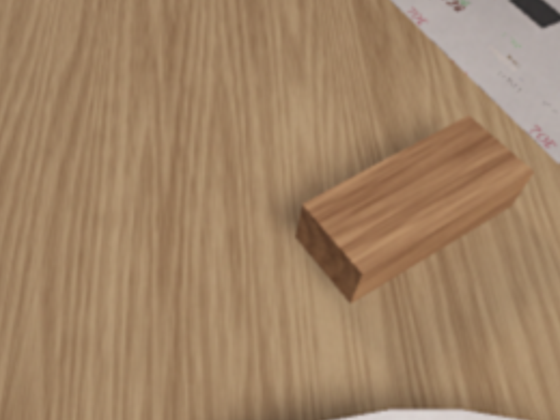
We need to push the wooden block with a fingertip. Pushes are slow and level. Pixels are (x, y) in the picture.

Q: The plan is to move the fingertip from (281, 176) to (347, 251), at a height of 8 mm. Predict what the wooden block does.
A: It slides, and turns counterclockwise by about 25° (seen from above).
